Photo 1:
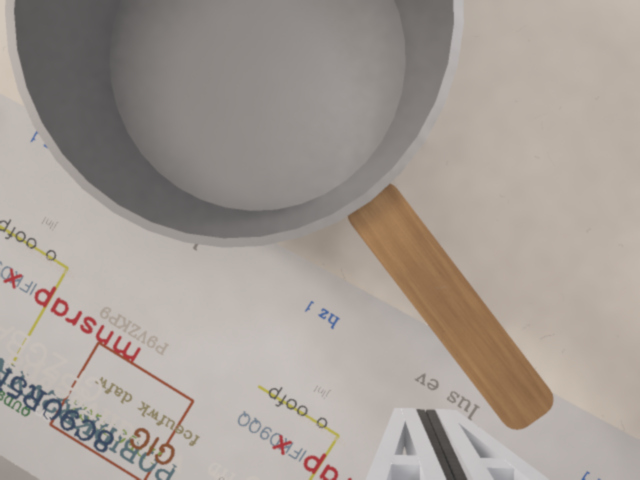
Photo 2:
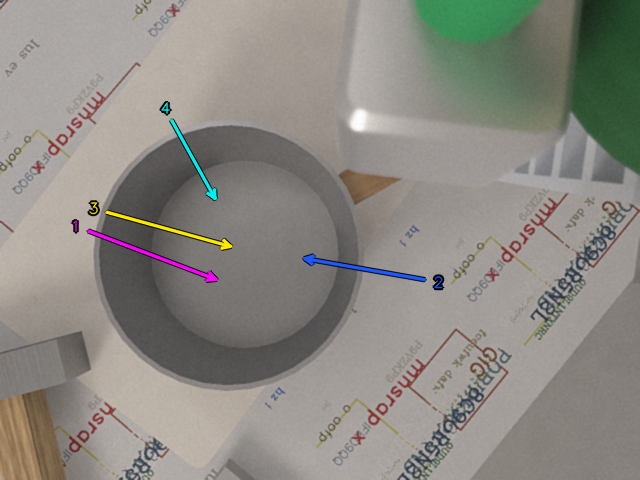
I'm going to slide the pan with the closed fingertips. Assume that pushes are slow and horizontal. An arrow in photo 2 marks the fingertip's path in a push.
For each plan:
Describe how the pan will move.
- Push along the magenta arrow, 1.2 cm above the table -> It slides, and turns counterclockwise by about 10° (seen from above).
